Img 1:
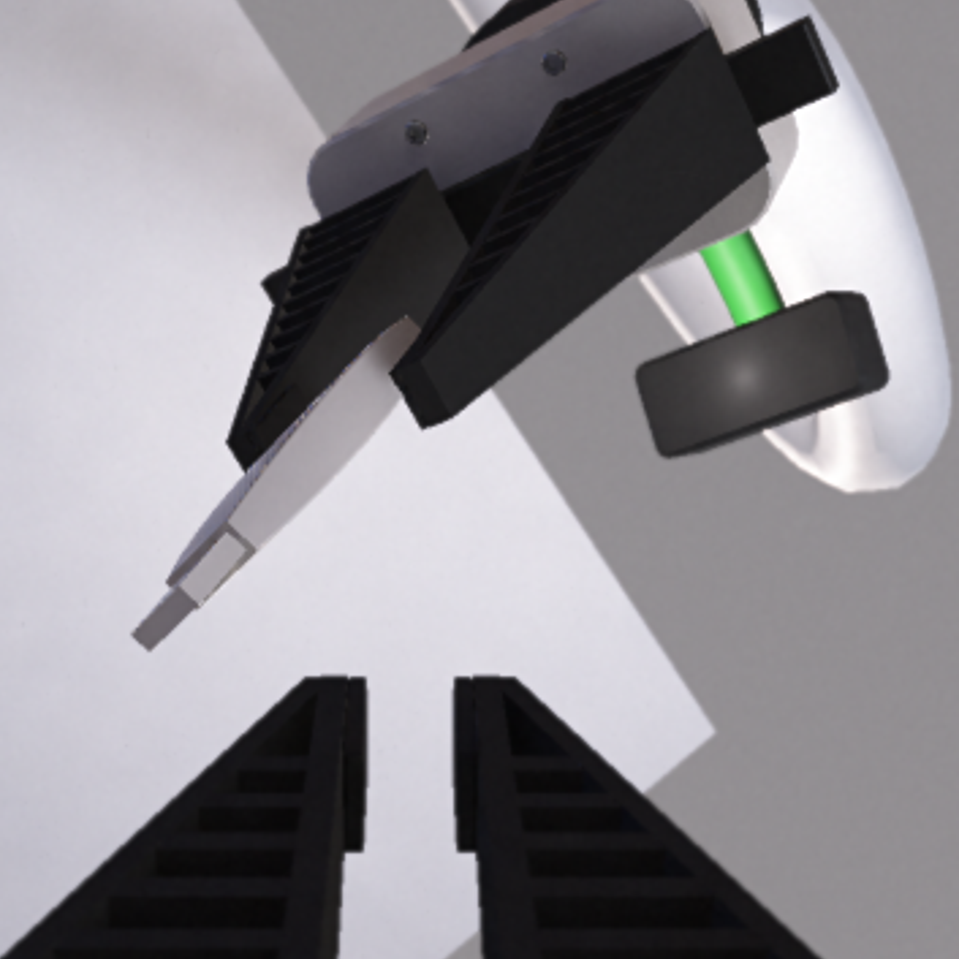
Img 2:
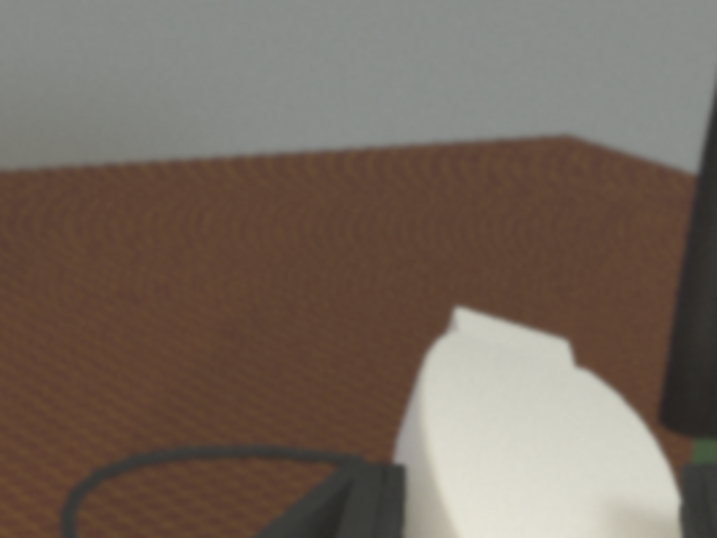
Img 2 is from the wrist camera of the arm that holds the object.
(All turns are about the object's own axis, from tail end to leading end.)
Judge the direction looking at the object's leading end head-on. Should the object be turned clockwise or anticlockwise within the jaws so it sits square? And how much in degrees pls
Clockwise, 19°
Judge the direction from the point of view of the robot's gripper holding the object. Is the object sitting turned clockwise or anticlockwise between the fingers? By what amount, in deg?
Clockwise, 19°
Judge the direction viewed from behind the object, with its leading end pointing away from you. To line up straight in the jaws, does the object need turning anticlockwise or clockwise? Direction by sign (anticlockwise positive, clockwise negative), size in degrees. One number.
19
